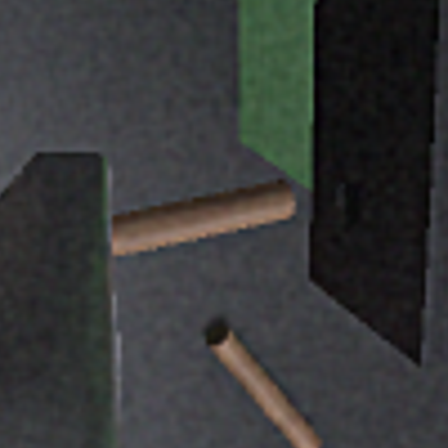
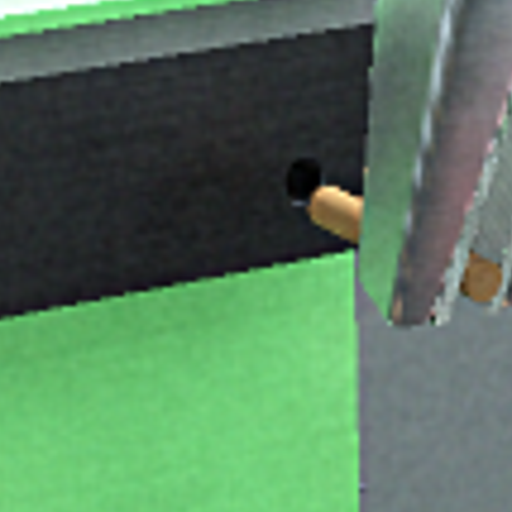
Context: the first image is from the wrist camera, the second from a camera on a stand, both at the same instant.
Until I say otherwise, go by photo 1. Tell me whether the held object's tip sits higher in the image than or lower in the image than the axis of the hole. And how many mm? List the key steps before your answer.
Tip at (285, 198), hole at (349, 203)
Gap along the axis ≈ 9.3 mm
Pushed straight in, it lands at (348, 186)
Its miss has a component of 17.2 px up in the image
Scale that way ≈ 7.64 px/mm
Offset = 17.2 / 7.64 = 2.3 mm
Answer: 2.3 mm higher
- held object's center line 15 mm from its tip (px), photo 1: (178, 221)
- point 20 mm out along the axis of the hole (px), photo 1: (212, 230)
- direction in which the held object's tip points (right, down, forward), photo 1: [0.91, -0.15, 0.39]
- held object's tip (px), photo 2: (326, 206)
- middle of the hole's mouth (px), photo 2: (304, 180)
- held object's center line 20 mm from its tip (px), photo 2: (413, 247)
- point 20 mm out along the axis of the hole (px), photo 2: (385, 220)
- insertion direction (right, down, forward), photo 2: [-0.53, -0.41, 0.74]
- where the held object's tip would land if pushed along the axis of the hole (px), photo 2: (289, 188)
